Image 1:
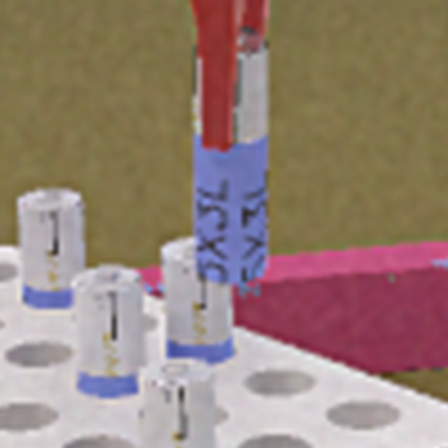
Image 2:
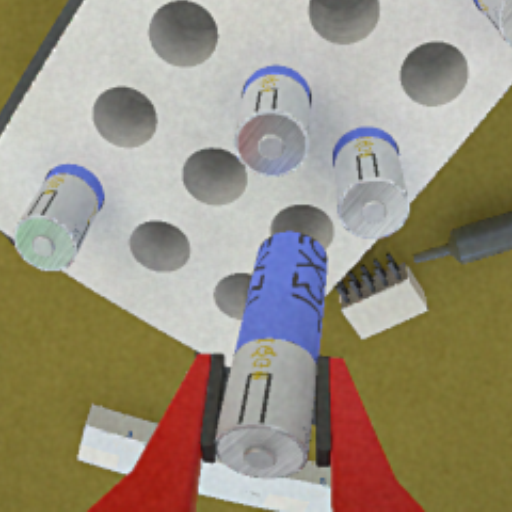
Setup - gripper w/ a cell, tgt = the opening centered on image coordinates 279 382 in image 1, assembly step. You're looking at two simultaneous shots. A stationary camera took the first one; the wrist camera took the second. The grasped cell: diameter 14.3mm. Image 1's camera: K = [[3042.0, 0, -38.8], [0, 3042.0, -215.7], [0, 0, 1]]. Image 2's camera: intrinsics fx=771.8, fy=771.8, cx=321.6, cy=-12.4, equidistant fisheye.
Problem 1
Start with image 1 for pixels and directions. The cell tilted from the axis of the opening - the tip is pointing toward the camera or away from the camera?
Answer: Away
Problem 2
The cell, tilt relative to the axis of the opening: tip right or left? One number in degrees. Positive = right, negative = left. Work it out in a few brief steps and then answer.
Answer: Tip at (230, 270)
20 mm back along its center line: (230, 180)
If it were straight, that would be at (226, 177)
The difference has a component of 4.6 px right
At about 4.92 px/mm, that's 4.6 / 4.92 = 0.9 mm
Its rear end leans asin(0.9 / 20) = 3° that way, so its tip points left
=> -3
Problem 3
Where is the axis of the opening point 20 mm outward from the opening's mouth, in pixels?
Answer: (275, 290)
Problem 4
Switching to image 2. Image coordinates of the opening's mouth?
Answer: (302, 231)
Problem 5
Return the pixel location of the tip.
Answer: (292, 258)
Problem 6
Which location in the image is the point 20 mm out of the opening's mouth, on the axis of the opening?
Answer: (301, 281)
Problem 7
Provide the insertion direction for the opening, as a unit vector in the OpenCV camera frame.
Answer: [-0.01, -0.24, 0.97]
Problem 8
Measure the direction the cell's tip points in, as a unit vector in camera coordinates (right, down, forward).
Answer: [0.07, -0.31, 0.95]
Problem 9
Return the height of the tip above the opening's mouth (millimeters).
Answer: 24.5
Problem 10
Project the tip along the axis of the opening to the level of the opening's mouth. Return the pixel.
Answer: (294, 199)
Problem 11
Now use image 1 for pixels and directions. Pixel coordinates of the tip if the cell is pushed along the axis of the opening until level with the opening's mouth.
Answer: (235, 383)
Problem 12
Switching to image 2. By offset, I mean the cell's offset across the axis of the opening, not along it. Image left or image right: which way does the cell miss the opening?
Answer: Image left
